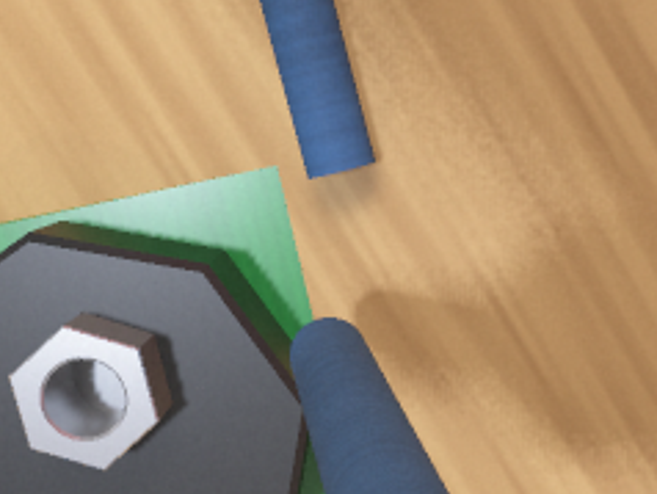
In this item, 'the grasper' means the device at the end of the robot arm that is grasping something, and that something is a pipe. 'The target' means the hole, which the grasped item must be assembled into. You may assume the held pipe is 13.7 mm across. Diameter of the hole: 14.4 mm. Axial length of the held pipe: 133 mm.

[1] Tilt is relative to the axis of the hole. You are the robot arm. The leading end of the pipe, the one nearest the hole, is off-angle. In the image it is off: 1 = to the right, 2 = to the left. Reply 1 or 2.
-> 2
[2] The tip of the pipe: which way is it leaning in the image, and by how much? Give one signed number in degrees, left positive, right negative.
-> 9°
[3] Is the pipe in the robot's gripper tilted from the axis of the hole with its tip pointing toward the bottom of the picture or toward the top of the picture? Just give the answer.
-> up
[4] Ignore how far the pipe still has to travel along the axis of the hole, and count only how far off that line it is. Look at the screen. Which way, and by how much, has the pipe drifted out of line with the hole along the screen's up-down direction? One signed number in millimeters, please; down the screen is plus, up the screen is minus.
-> -8 mm
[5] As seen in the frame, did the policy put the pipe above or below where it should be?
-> Above
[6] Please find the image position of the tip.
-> (328, 355)
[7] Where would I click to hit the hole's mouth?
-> (83, 399)
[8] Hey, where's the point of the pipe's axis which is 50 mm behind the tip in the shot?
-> (362, 437)
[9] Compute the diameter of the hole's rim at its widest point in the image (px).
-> 82 px
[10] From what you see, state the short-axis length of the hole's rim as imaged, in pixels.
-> 77 px
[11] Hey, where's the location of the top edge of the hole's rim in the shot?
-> (81, 360)
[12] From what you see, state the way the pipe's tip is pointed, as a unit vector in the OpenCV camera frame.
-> [-0.19, -0.24, 0.95]
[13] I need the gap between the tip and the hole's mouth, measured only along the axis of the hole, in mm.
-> 3 mm
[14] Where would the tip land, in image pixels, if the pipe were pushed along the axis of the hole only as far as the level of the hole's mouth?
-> (329, 351)
